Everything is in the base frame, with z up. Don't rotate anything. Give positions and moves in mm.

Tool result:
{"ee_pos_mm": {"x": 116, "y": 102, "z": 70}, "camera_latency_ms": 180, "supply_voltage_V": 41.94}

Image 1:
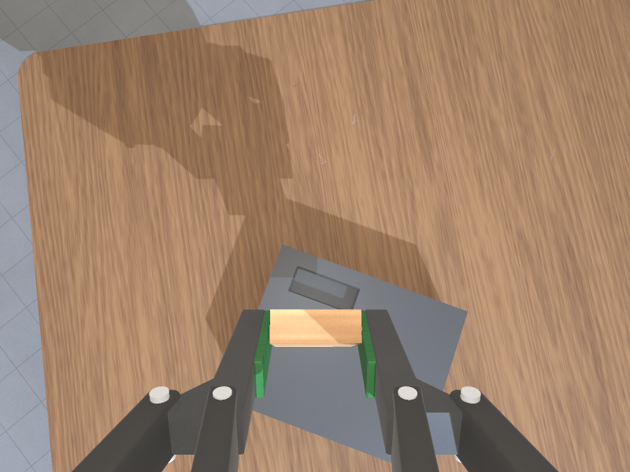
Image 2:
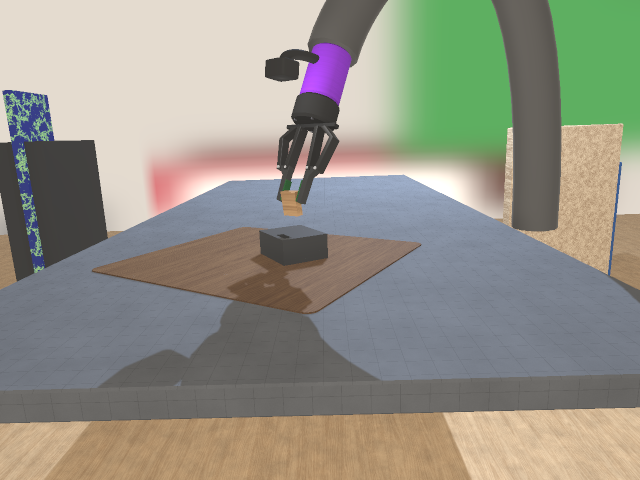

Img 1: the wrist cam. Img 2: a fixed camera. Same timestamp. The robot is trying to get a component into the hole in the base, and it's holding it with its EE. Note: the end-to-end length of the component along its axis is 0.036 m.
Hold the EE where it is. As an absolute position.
{"x": 116, "y": 102, "z": 70}
